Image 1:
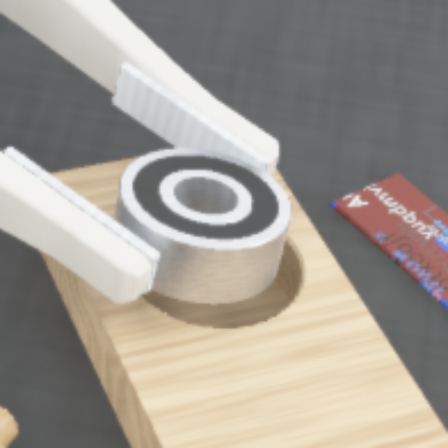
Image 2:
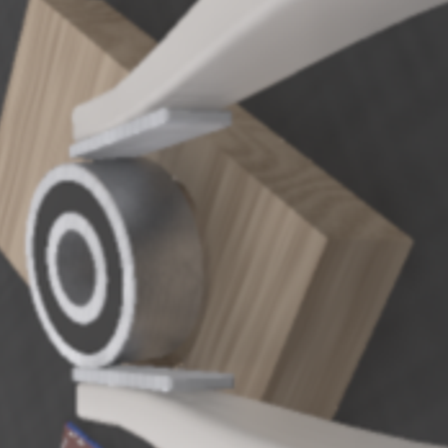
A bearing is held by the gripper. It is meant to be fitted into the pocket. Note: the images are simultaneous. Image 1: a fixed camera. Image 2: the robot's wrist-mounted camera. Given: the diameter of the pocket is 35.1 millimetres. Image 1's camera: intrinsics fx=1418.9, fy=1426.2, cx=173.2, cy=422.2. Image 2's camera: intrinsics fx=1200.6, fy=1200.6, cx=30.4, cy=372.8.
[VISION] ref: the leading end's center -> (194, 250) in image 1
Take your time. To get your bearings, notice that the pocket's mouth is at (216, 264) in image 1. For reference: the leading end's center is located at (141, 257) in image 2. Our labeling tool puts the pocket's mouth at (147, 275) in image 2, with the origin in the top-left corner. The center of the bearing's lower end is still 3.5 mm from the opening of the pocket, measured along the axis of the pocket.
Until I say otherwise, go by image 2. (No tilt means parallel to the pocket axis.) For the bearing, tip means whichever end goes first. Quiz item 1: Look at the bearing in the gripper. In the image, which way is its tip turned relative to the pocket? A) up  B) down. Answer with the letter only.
A

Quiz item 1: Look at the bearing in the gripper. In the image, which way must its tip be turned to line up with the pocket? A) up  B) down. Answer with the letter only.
B

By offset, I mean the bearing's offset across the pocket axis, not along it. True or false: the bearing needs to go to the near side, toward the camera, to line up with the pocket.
False

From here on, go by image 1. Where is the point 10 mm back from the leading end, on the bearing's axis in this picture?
(203, 209)

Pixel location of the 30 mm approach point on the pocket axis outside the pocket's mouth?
(231, 145)

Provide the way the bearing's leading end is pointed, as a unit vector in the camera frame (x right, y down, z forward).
[-0.16, 0.73, 0.66]

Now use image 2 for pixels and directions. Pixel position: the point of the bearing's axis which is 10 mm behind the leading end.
(91, 265)

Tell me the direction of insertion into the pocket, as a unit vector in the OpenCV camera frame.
[0.88, -0.04, 0.47]

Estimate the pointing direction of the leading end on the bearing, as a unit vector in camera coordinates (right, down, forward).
[0.87, -0.18, 0.45]

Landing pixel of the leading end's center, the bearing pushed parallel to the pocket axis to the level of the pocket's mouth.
(159, 257)

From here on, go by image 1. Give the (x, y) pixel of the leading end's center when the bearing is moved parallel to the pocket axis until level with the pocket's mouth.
(193, 263)

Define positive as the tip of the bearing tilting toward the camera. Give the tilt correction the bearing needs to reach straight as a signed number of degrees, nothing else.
-7
